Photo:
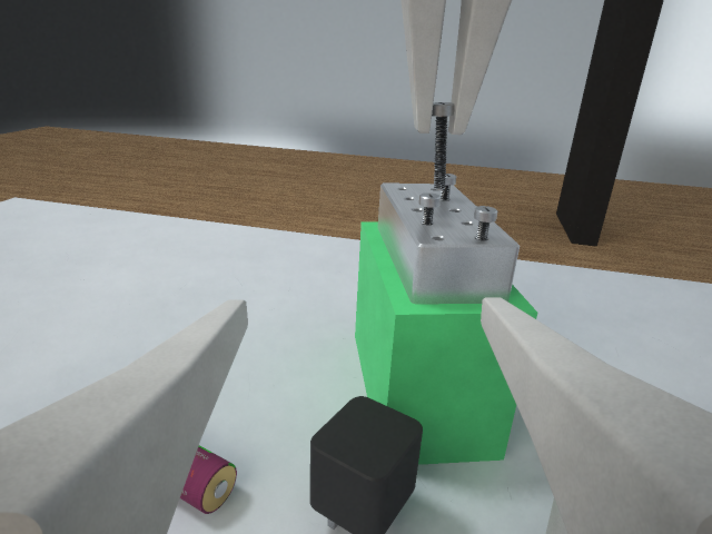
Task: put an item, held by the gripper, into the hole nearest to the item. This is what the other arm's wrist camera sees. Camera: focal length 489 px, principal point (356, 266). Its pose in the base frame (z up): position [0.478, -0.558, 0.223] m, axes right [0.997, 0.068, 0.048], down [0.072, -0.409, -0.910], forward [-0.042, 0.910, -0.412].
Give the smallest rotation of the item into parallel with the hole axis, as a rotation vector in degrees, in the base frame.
[0, 5, 0]

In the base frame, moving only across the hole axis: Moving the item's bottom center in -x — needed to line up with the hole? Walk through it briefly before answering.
Move right ≈ 2.3 mm, along [0.99, -0.12, 0.00]
Move away from the camera ≈ -3.0 mm, along [0.12, 0.99, 0.00]
x: 2.3 × 0.99 + -3.0 × 0.12 = 1.9 mm
So: no

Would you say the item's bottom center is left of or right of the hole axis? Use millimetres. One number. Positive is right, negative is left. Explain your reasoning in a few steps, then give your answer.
Bottom at (439, 188), hole at (438, 237)
Gap along the axis ≈ 25.0 mm
Pushed straight in, it lands at (433, 235)
Its miss has a component of 4.5 px left
Scale that way ≈ 1.97 px/mm
Offset = 4.5 / 1.97 = 2.3 mm
So: -2.3

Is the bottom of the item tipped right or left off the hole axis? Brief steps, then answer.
Bottom at (439, 188)
30 mm back along its center line: (441, 126)
If it were straight, that would be at (447, 126)
The difference has a component of 5.6 px left
At about 2.14 px/mm, that's 5.6 / 2.14 = 2.6 mm
Its back end leans asin(2.6 / 30) = 5° that way, so its bottom points right
So: right

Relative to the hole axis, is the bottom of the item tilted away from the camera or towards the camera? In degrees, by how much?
away, 1°

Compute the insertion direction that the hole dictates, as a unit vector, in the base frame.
[0.00, 0.00, -1.00]
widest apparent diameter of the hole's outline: 13 px
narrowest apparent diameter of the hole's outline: 4 px
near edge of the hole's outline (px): (437, 240)
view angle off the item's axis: 74°
